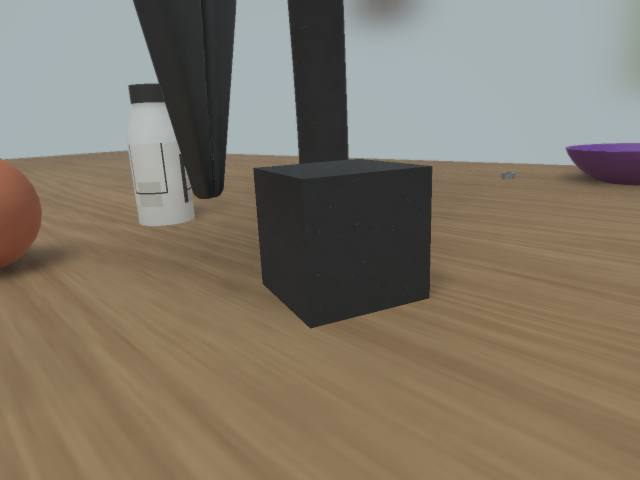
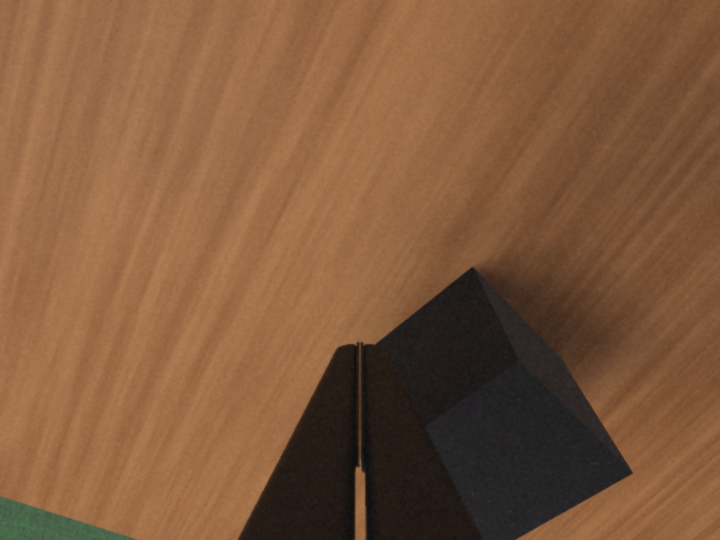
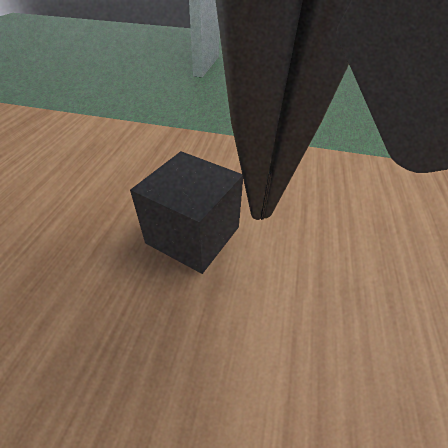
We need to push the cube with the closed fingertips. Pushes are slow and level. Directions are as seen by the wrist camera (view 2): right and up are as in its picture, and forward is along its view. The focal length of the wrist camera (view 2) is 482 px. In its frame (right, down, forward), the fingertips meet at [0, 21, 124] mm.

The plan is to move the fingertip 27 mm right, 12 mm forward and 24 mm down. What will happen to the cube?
It slides along with almost no turn.

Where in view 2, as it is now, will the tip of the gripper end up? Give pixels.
[457, 431]

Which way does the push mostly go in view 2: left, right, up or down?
right

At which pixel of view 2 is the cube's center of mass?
[476, 405]

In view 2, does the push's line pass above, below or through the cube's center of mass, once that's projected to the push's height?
Through it
